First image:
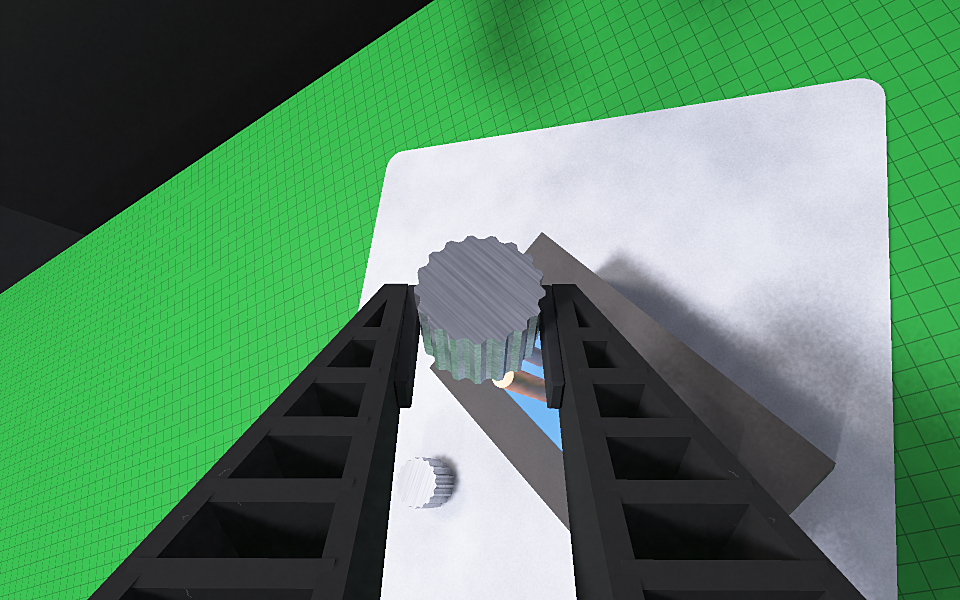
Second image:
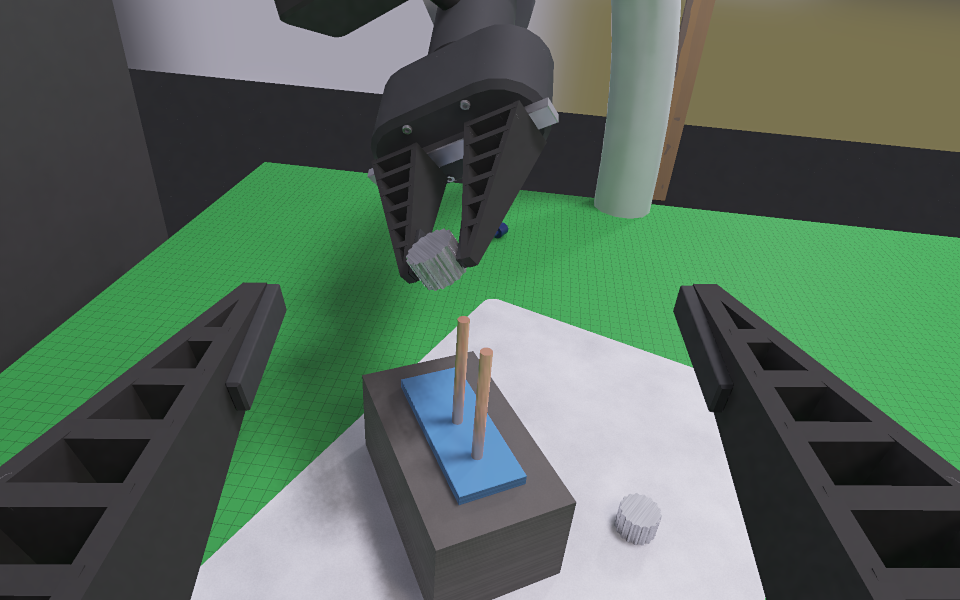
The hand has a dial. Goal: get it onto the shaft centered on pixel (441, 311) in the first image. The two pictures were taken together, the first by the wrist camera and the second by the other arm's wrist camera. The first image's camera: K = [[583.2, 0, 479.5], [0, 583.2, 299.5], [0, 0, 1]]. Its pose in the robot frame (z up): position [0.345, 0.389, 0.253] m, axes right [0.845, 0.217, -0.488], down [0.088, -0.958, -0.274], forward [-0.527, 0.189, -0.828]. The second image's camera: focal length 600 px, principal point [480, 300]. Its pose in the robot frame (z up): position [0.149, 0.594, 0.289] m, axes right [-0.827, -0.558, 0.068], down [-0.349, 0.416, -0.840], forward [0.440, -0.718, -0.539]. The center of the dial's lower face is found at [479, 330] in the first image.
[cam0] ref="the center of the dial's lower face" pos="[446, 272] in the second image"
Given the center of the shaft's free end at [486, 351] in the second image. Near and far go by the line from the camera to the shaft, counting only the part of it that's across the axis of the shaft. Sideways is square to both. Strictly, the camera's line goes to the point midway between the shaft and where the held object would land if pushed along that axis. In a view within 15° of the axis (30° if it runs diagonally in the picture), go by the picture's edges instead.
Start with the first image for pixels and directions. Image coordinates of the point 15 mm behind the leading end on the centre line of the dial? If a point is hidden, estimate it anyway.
[479, 288]
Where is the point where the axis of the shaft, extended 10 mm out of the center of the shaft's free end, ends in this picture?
[420, 301]
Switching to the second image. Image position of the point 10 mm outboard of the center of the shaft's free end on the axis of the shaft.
[488, 333]
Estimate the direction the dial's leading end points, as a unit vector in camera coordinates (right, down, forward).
[0.47, 0.70, 0.54]
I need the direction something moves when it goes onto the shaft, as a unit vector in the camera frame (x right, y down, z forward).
[-0.07, 0.84, 0.54]
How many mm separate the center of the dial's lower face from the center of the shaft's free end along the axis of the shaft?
25.7 mm
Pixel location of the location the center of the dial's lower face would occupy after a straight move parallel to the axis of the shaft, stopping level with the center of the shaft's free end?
[444, 319]
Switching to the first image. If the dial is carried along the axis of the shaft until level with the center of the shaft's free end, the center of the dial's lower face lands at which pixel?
[532, 355]
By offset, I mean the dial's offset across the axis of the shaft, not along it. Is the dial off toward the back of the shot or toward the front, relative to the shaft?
Toward the front
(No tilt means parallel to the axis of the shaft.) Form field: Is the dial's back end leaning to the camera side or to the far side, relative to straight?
The back end leans 19° to the camera side.
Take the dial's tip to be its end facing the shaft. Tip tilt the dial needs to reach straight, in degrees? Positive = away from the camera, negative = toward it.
-19°
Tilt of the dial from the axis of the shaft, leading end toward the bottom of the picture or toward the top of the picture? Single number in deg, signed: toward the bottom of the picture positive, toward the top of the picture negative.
27
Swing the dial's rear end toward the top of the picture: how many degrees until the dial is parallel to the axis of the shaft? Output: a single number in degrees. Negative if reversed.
-27
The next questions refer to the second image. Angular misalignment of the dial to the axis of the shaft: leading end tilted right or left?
right
